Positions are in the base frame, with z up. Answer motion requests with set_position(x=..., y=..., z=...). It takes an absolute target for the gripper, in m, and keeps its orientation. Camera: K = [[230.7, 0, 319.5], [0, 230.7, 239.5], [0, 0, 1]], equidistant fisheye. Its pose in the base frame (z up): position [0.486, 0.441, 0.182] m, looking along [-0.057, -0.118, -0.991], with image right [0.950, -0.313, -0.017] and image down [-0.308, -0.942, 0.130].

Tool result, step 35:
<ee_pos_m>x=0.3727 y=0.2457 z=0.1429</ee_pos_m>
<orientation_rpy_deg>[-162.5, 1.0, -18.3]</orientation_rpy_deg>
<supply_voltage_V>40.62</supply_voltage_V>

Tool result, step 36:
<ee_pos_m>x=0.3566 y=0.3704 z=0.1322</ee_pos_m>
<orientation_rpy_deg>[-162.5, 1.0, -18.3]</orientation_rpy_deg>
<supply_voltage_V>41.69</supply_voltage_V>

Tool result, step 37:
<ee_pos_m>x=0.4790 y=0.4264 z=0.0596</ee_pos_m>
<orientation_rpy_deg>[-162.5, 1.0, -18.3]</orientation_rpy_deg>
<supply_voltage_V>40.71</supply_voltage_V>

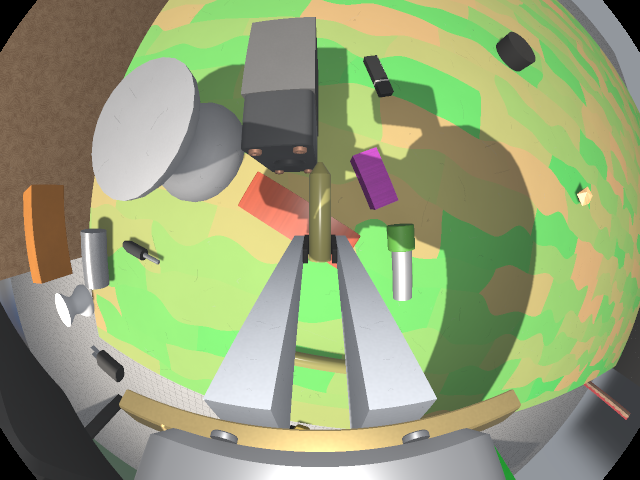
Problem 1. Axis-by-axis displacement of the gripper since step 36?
x=0.1224 y=0.0560 z=-0.0726
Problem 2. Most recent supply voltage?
40.71 V
